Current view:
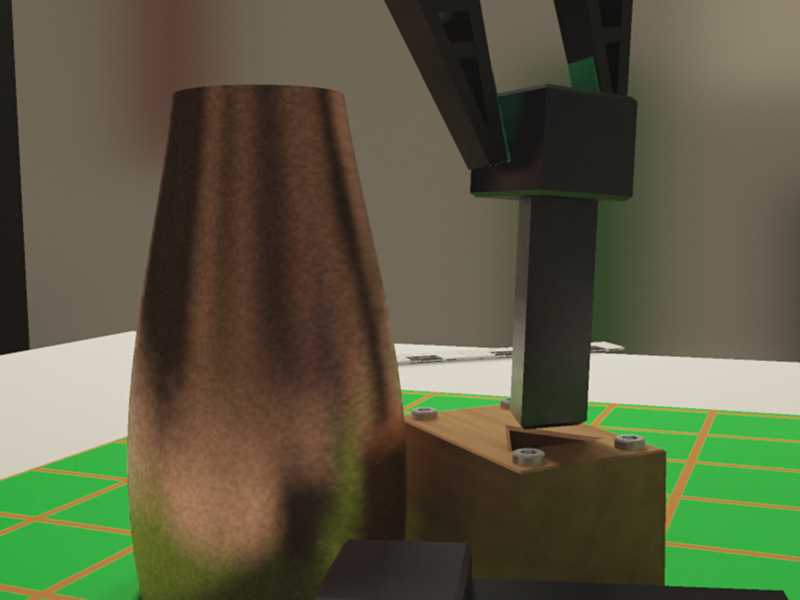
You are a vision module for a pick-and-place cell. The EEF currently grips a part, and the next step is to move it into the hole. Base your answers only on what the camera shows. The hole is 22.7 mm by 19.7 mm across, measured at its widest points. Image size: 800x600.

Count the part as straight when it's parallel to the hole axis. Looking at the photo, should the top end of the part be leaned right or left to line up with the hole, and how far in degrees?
Left, 3°

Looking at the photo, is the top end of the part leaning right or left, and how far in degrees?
Right, 3°

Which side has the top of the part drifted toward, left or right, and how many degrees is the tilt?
Right, 3°

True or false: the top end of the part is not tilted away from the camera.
False

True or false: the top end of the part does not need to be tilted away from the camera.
True
